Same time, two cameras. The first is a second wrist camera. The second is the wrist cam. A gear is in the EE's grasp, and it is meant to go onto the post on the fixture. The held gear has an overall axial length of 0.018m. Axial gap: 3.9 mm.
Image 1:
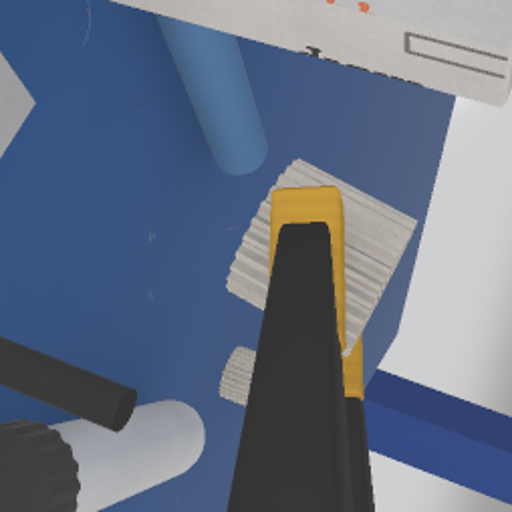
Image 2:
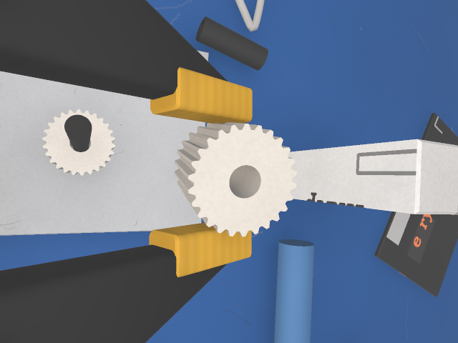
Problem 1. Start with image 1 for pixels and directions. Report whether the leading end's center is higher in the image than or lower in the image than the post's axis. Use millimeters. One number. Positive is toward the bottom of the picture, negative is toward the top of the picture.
-27
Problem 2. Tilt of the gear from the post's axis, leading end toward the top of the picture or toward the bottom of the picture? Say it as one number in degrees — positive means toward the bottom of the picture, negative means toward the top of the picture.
-9.1
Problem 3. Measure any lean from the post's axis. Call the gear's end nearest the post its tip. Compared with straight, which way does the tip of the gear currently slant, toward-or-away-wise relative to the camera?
Toward the camera
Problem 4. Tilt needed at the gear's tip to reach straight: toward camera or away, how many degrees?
Away, 8.4°
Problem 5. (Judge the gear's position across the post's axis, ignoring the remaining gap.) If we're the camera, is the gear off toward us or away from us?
away from us
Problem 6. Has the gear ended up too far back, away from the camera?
Yes
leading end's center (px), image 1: x=265, y=224
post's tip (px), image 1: x=125, y=410
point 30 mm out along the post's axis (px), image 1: x=367, y=508
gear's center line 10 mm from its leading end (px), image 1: x=329, y=259
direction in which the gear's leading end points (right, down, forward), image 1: [-0.88, -0.45, 0.15]
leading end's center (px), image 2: x=218, y=166
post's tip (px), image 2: x=78, y=127
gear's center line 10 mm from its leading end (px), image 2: x=231, y=173
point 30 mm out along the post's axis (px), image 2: x=74, y=93
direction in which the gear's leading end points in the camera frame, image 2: [-0.29, -0.17, 0.94]
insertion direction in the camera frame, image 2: [-0.41, 0.00, 0.91]
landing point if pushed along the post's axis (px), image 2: x=212, y=166
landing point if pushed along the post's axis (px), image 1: x=239, y=215
